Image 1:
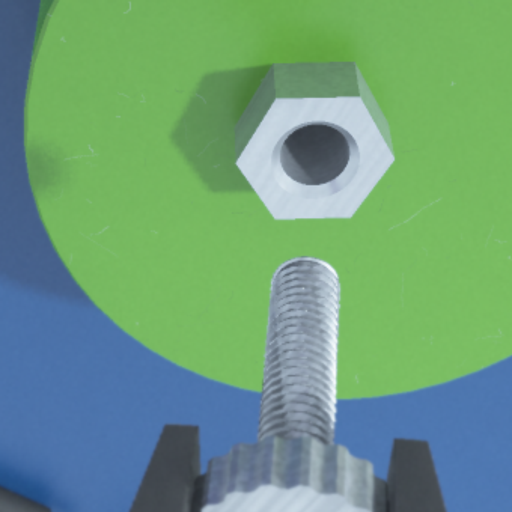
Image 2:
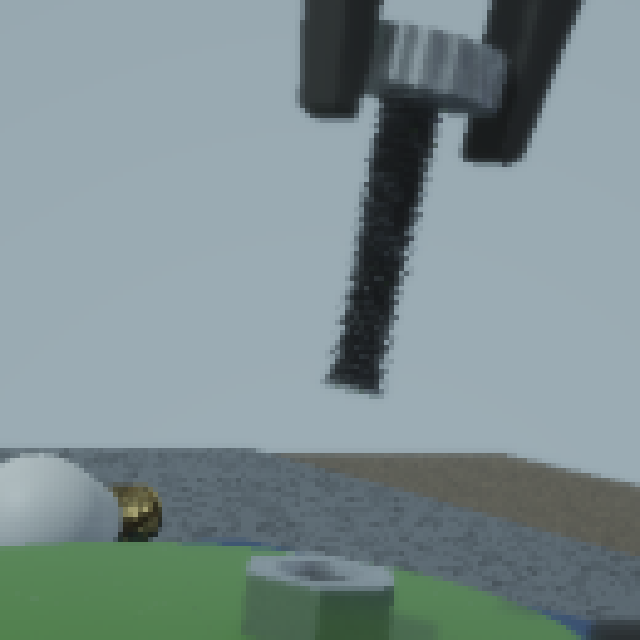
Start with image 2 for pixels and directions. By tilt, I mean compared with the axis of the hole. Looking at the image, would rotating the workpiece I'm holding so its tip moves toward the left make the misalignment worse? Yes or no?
Yes
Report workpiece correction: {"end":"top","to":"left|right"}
{"end":"top","to":"left"}
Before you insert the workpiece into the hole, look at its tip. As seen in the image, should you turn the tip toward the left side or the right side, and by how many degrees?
The right side, 6 degrees
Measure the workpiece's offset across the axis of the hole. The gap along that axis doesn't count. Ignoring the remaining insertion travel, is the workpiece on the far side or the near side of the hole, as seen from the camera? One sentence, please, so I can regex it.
It is on the far side.
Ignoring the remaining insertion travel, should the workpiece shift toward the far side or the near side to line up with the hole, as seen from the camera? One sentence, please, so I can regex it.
It should shift toward the near side.
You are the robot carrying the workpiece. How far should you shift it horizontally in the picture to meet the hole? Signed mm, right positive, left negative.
-2.2 mm
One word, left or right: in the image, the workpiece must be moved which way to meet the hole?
left
